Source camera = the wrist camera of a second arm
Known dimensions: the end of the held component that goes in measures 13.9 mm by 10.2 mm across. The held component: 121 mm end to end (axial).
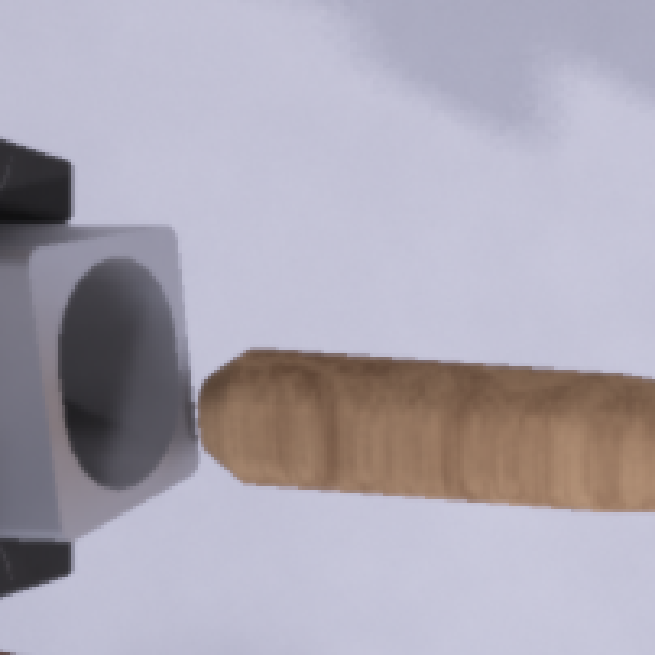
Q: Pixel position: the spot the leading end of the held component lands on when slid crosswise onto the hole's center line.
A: (142, 374)

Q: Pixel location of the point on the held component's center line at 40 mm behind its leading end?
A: (611, 443)

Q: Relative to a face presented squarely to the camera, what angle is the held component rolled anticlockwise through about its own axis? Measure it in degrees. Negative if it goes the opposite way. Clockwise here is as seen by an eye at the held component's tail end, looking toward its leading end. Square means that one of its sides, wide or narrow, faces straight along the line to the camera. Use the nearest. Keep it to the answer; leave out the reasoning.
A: 24

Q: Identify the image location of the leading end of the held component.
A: (213, 414)

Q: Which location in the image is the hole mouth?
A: (124, 373)

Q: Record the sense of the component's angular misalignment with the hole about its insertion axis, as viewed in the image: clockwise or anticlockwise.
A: anticlockwise

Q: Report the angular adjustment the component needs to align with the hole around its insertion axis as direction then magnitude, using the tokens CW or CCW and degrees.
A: CW 7

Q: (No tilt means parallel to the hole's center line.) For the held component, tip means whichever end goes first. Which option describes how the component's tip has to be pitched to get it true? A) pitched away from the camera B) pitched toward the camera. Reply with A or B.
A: A

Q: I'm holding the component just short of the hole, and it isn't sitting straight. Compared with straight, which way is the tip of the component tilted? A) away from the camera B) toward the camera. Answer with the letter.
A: B

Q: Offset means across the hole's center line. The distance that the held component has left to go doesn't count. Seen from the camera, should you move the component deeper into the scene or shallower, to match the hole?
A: Shallower

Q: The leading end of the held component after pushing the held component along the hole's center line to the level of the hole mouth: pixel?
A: (196, 413)
